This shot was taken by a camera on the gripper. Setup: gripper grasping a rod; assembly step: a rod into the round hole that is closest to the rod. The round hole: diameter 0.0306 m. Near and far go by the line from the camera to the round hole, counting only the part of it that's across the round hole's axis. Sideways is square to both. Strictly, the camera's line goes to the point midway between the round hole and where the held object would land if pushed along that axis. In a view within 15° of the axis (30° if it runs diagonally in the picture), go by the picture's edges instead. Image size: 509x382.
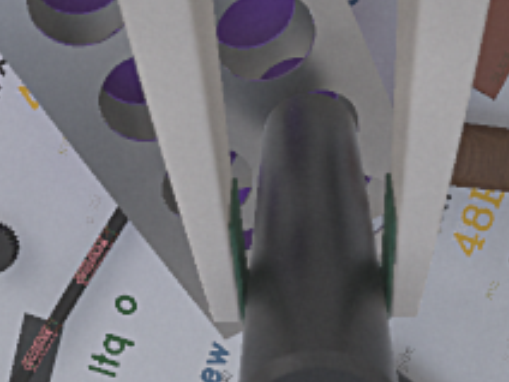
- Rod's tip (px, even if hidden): [310, 134]
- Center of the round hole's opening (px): [314, 131]
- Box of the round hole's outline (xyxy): [268, 90, 359, 170]
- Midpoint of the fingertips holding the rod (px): [315, 299]
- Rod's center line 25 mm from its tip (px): [311, 167]
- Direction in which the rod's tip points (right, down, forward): [0.00, -0.58, 0.82]
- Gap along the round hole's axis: 11 mm
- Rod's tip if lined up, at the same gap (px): [324, 150]
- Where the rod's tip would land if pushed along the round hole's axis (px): [300, 115]

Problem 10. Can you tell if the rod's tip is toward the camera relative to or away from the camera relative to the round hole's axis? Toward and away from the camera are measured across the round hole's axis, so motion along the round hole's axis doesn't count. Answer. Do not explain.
Toward

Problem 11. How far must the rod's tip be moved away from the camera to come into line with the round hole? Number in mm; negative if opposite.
8

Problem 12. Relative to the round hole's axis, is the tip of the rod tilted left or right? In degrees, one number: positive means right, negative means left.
9

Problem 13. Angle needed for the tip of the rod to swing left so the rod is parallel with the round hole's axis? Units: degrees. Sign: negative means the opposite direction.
9

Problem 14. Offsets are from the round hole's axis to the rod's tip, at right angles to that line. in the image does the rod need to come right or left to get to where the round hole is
right

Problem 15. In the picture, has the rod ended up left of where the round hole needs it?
Yes

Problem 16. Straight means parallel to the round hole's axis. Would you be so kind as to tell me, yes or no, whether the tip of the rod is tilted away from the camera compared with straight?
Yes
